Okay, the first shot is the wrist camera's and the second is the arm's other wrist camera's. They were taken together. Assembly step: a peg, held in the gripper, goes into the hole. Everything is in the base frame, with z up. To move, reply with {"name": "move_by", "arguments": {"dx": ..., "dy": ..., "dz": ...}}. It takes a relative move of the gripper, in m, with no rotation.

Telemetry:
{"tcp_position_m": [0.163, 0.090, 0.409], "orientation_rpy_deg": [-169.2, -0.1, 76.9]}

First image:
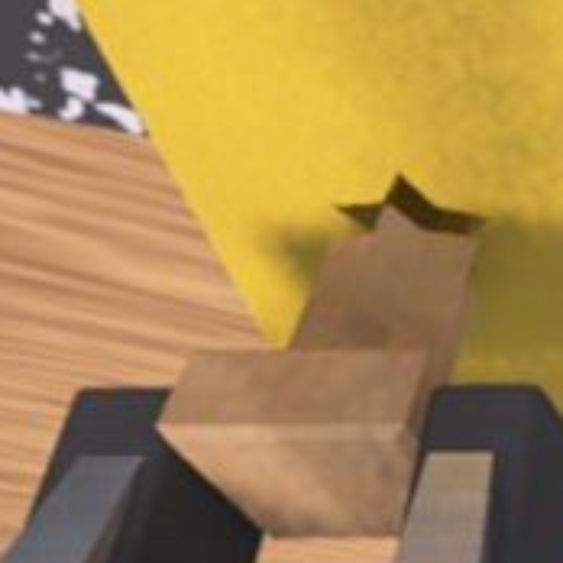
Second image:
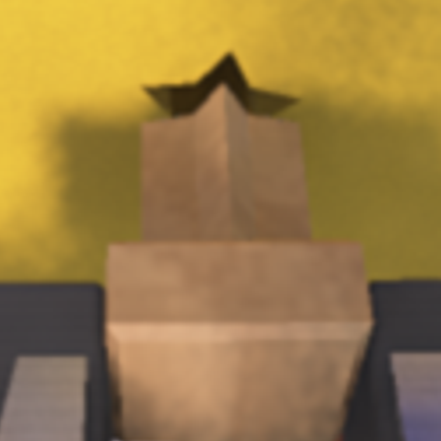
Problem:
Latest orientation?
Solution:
[-169.2, -0.1, 76.9]
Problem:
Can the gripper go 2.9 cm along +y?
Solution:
{"name": "move_by", "arguments": {"dx": 0.000, "dy": 0.029, "dz": 0.000}}
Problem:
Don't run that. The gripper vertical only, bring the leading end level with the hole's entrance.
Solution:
{"name": "move_by", "arguments": {"dx": 0.000, "dy": 0.000, "dz": -0.002}}
